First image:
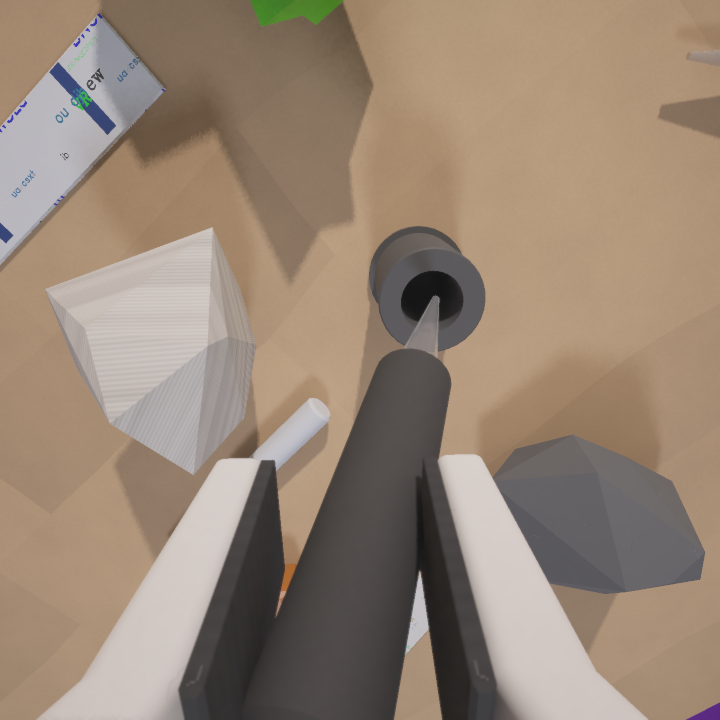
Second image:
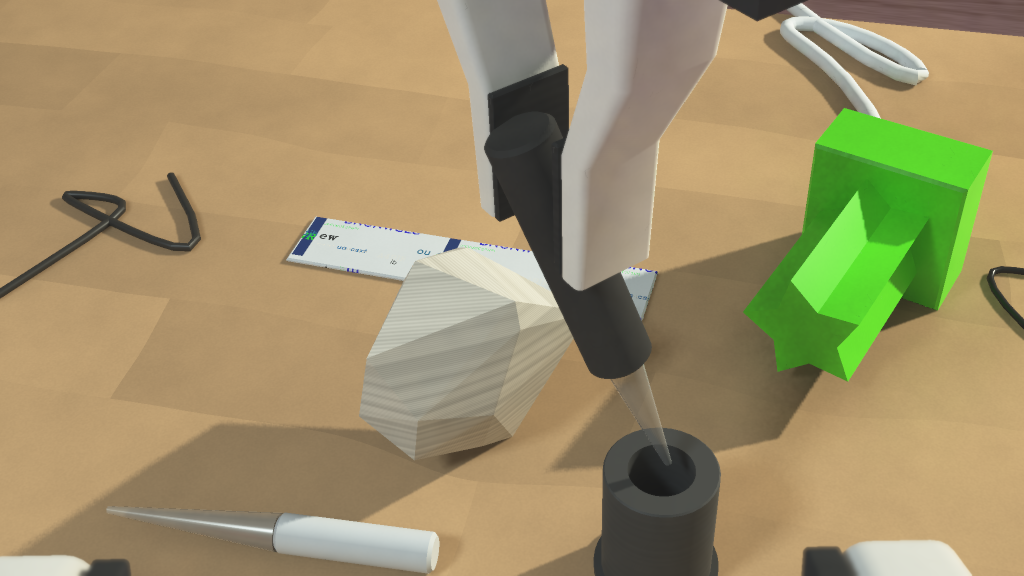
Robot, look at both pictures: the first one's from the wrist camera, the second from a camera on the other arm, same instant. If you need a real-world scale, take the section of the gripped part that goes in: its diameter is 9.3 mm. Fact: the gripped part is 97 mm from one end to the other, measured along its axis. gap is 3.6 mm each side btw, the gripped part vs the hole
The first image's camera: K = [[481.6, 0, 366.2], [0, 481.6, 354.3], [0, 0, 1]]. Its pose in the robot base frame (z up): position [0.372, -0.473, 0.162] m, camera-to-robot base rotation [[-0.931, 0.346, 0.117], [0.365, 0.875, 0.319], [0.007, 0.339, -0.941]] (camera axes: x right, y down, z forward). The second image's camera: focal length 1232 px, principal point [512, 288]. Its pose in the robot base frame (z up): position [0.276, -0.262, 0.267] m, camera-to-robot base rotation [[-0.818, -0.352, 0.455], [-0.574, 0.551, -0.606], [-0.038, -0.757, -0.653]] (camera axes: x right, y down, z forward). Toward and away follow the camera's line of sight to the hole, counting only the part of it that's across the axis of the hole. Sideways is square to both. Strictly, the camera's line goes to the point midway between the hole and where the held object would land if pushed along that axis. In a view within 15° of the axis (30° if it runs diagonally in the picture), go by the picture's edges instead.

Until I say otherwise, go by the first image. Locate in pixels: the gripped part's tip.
[435, 298]

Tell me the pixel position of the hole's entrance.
[432, 302]

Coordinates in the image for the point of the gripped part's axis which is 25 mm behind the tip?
[420, 351]

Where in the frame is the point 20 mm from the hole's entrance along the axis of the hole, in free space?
[444, 323]

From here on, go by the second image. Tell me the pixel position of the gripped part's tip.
[667, 462]

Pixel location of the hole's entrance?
[661, 469]

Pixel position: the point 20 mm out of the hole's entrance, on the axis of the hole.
[665, 412]

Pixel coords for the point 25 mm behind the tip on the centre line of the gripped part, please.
[634, 389]

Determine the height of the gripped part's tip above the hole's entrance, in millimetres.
2.3

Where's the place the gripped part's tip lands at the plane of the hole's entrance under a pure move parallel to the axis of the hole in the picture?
[667, 468]

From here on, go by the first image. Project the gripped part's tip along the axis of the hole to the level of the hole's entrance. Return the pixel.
[434, 296]

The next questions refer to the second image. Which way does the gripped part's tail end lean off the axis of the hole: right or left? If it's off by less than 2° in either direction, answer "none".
left

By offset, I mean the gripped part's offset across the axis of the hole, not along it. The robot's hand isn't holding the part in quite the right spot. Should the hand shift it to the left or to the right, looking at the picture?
It should shift it to the left.

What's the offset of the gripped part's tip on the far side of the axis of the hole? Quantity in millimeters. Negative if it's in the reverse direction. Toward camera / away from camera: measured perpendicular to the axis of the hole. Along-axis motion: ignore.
0.5

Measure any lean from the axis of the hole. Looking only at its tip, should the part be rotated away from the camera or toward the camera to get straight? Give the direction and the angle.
Away from the camera, 2°

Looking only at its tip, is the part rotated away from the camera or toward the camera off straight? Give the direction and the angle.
Toward the camera, 2°
